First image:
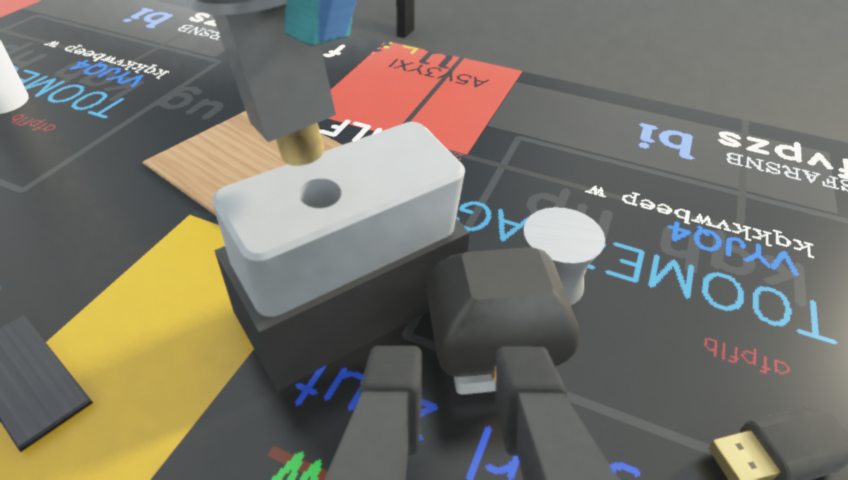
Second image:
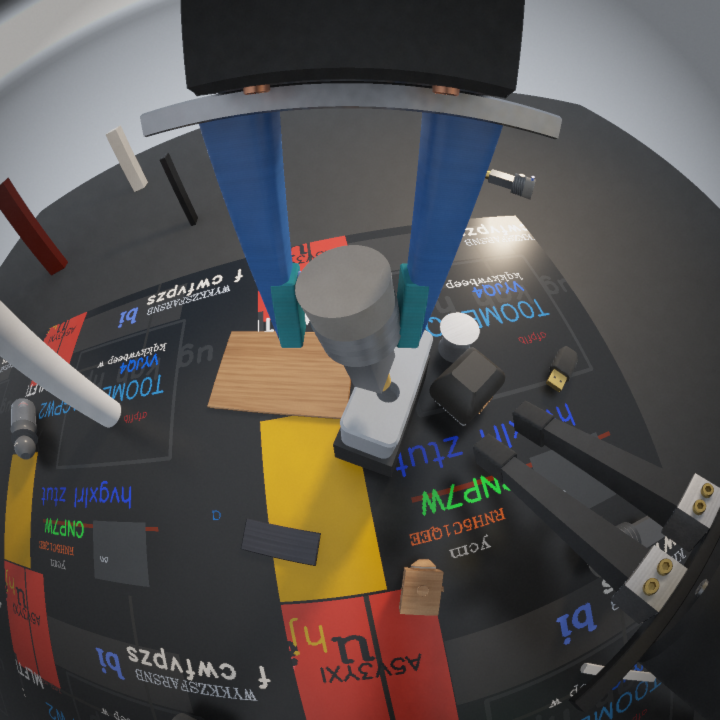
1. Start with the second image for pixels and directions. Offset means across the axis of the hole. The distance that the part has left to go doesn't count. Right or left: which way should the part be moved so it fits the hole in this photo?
right

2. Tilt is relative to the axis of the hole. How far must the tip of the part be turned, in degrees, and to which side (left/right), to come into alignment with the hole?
12.8 degrees, left

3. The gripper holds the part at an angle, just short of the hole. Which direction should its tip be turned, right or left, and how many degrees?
Left, 12.8 degrees

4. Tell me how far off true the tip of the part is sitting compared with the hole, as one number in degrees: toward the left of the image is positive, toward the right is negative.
-12.8°
